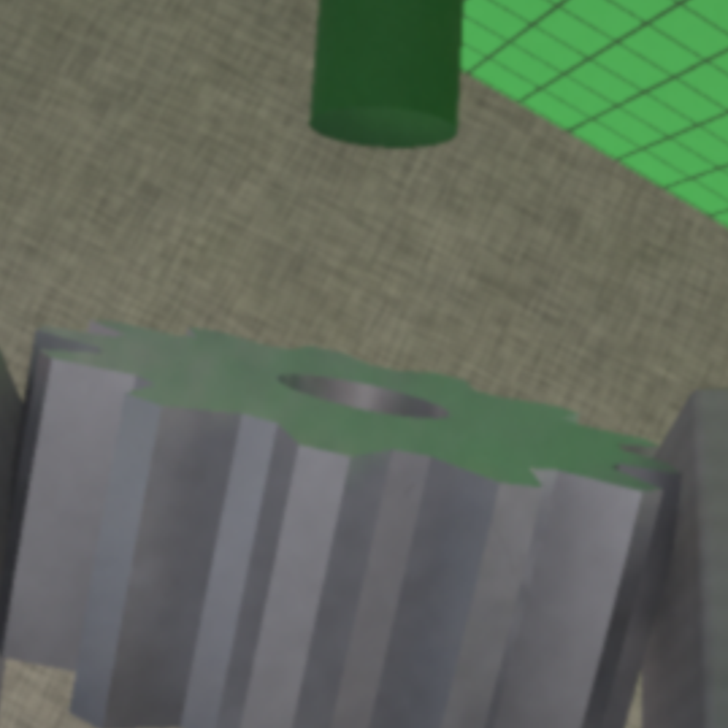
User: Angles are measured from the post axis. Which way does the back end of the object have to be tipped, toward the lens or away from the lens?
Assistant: Toward the lens

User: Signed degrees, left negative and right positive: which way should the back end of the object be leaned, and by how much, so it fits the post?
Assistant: +8°

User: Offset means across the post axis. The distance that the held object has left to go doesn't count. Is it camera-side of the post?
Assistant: No.

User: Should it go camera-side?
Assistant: Yes.
